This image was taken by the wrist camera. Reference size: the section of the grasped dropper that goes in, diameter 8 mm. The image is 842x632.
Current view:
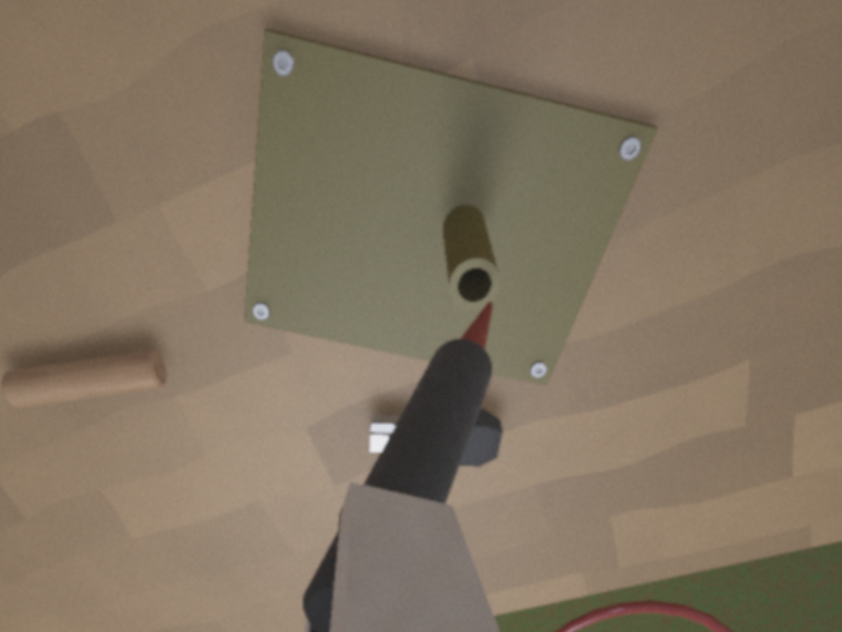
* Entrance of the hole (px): (474, 285)
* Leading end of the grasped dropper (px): (490, 304)
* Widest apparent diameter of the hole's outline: 36 px
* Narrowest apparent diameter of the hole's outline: 32 px
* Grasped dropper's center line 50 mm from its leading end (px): (449, 395)
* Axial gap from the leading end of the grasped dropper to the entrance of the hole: 6.6 mm
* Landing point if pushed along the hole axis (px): (487, 294)
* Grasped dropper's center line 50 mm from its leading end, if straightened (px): (513, 411)

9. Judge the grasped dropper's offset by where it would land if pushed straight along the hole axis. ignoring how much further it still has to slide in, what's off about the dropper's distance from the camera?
it's too far

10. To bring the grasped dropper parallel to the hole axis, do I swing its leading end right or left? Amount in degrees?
Left, 12°

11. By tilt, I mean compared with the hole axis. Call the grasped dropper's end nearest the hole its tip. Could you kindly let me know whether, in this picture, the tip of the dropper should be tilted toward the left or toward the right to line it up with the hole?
The tip should be tilted toward the left.

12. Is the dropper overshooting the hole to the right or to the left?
right

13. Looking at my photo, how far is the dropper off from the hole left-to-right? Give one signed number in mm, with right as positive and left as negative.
+2.6 mm

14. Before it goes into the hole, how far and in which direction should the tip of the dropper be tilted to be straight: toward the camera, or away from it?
7° toward the camera
